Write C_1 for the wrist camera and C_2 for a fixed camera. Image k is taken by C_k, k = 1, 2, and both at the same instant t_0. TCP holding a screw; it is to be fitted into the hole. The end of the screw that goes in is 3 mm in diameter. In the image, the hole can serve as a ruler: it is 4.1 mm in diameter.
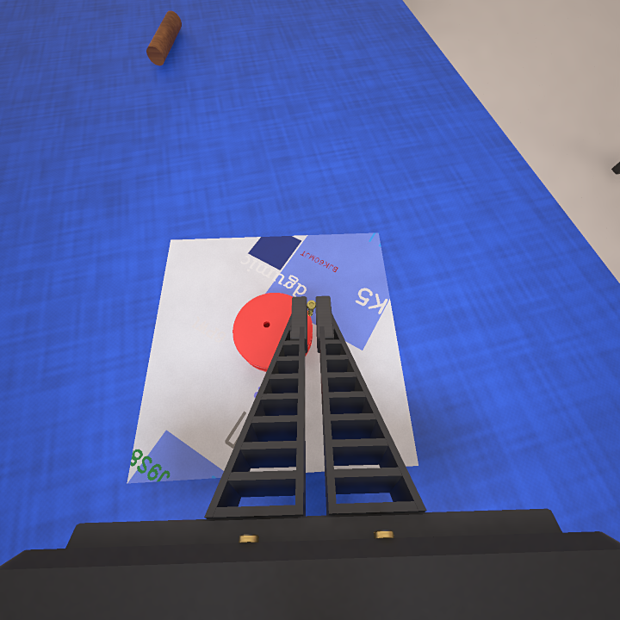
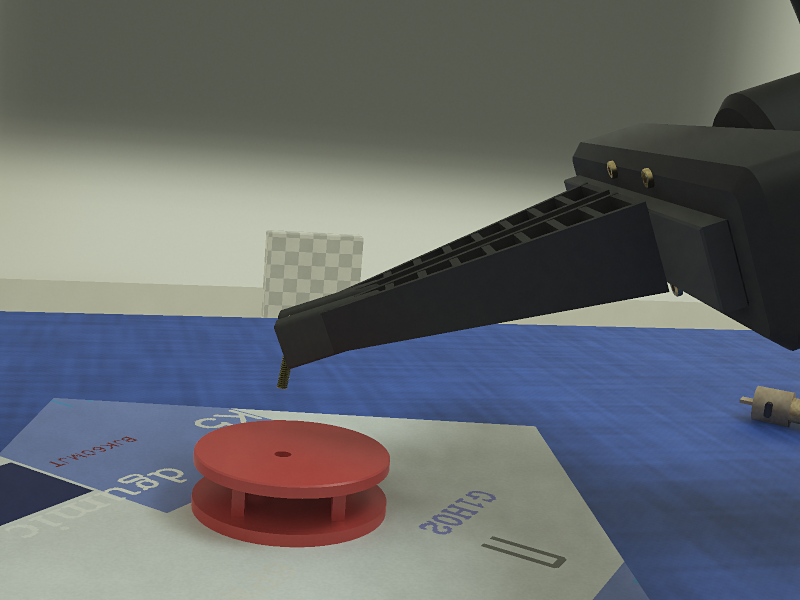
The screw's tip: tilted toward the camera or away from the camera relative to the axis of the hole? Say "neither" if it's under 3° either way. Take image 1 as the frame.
Away
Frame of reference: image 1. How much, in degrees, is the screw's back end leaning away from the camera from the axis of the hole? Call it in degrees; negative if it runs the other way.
-8
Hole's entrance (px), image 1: [266, 324]
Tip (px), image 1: [310, 313]
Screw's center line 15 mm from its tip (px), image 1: [311, 306]
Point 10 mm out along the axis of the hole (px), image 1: [264, 318]
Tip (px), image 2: [281, 387]
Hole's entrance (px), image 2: [282, 454]
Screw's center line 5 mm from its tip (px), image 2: [285, 369]
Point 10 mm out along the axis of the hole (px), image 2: [285, 414]
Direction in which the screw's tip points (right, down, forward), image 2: [-0.21, 0.97, 0.13]
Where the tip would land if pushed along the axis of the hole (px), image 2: [279, 420]
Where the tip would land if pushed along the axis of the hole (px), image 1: [310, 319]
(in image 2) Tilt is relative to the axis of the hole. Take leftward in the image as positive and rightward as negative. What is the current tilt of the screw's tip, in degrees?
8°
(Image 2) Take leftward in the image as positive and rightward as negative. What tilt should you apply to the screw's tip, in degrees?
-8°
